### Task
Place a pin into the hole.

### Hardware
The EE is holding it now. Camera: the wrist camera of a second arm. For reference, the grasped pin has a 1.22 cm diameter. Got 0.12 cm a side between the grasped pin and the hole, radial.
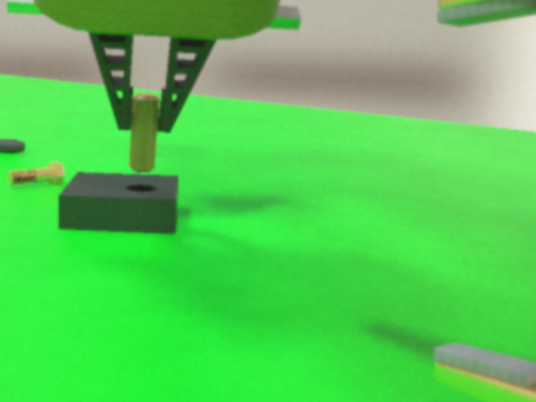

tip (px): [141, 170]
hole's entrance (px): [140, 188]
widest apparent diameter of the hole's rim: 31 px
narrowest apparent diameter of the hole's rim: 7 px
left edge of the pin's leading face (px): [132, 169]
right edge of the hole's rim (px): [156, 188]
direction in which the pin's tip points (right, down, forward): [-0.06, 0.97, 0.23]
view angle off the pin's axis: 75.0°
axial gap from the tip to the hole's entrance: 9.4 mm
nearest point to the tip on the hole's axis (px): [141, 168]
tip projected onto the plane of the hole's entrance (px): [141, 190]

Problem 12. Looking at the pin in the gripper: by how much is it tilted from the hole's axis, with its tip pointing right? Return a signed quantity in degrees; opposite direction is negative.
-2.2

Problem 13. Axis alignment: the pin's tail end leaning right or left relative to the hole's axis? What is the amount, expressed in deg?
right, 2.2°

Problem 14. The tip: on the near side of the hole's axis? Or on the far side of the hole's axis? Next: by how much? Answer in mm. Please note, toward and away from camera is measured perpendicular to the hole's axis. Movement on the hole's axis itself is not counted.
Hard to tell from this view: probably between 12.0 mm to the near side and 1.0 mm to the far side. A closer look or another angle would help.
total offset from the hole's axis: 4.4 mm
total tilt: 3.7°
